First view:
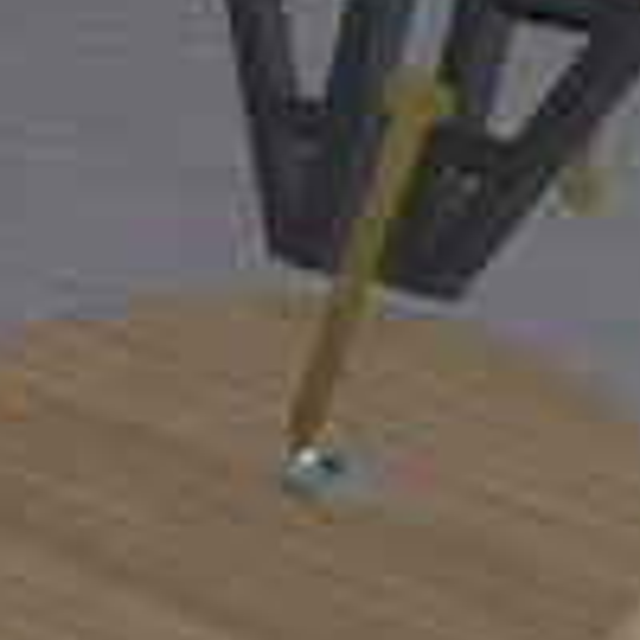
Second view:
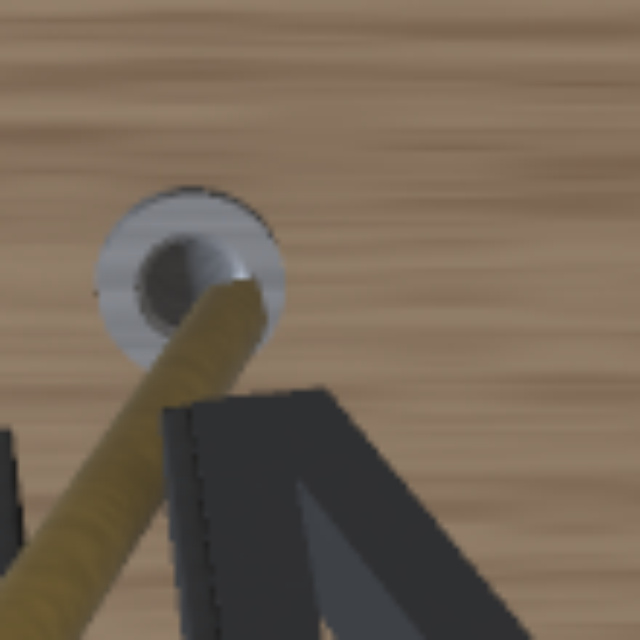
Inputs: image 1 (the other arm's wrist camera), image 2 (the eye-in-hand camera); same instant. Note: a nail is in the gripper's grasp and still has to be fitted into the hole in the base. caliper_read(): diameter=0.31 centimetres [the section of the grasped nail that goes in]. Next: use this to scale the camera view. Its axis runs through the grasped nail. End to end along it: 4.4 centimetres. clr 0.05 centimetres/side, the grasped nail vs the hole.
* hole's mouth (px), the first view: [318, 464]
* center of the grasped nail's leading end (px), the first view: [294, 455]
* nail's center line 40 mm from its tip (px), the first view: [406, 129]
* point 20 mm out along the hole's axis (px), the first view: [321, 286]
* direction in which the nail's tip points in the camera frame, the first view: [-0.26, 0.79, 0.56]
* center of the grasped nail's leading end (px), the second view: [253, 282]
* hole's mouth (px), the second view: [191, 288]
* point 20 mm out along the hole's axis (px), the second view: [220, 457]
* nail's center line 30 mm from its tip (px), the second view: [66, 570]
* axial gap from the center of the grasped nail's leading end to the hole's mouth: 0.2 mm
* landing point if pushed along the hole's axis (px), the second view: [253, 281]
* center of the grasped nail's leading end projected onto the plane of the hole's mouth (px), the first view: [294, 457]
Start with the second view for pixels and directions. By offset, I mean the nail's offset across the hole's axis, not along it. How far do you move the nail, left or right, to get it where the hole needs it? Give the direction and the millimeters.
2.7 mm left
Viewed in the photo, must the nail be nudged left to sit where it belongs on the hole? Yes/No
Yes
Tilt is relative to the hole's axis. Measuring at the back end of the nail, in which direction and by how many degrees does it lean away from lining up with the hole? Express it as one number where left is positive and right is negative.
+16°
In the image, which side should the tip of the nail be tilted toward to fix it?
Left
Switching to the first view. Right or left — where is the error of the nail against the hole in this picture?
Left
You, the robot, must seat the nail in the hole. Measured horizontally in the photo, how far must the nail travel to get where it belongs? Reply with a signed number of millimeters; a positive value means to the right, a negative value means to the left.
+2.4 mm
